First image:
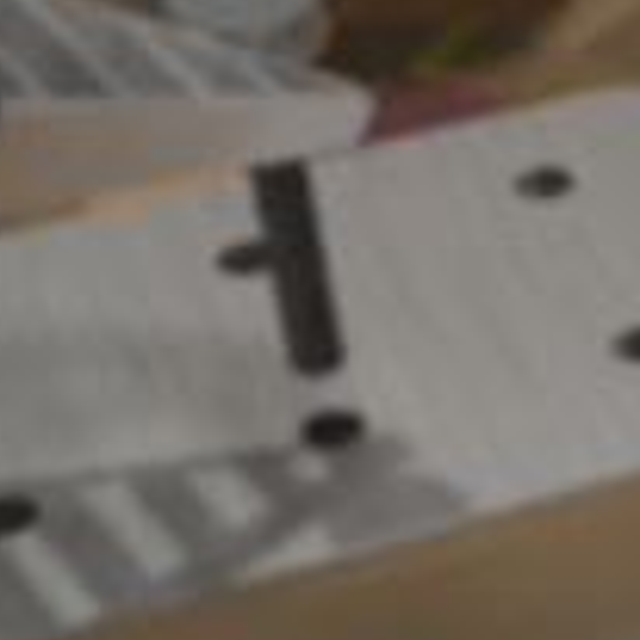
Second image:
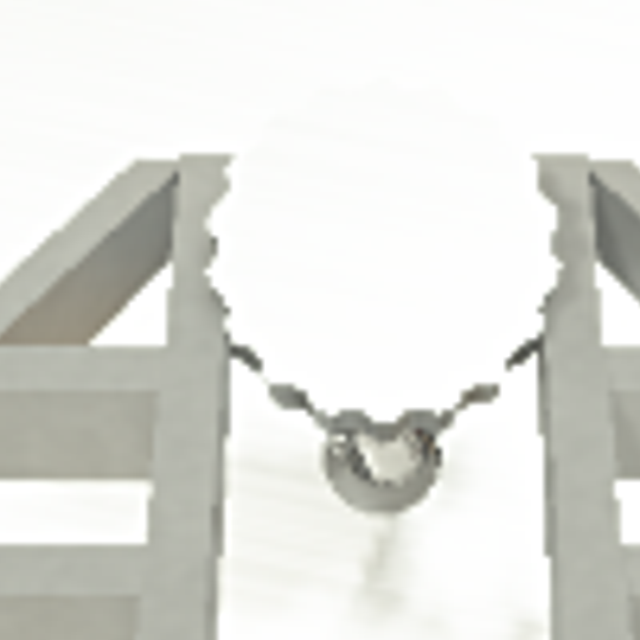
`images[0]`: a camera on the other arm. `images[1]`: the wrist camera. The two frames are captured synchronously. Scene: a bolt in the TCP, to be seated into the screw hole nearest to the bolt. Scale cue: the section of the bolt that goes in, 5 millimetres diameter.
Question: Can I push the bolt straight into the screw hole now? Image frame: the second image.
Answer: Yes. It's lined up and straight, so push it straight in.
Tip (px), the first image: [318, 363]
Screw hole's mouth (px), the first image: [332, 428]
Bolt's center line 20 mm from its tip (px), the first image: [277, 165]
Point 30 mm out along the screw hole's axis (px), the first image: [270, 133]
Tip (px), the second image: [382, 432]
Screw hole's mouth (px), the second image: [381, 457]
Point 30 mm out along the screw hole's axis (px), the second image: [381, 325]
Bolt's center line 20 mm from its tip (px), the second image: [382, 342]
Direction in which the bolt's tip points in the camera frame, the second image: [0.00, 0.28, 0.96]
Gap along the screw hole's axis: 7.0 mm
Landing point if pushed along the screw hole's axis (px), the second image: [382, 458]
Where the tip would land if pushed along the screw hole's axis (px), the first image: [332, 429]
